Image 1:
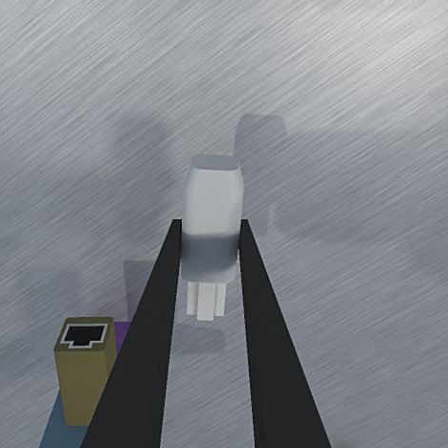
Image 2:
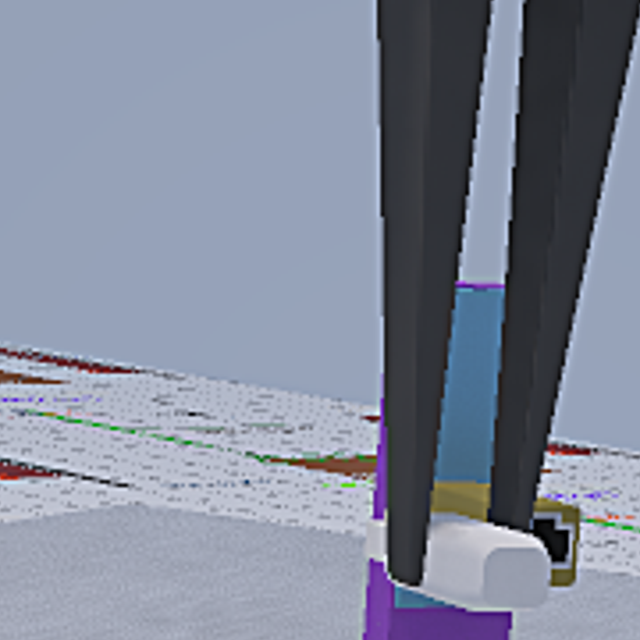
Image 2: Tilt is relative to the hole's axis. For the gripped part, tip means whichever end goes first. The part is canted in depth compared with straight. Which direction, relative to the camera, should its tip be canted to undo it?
Toward the camera
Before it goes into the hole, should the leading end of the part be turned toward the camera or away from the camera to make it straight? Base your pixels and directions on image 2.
toward
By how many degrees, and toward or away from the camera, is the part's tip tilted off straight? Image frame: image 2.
3.8 degrees, away from the camera.
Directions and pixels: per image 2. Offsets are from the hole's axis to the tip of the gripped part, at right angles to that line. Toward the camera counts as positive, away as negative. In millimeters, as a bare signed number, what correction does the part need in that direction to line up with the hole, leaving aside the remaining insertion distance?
-40.0
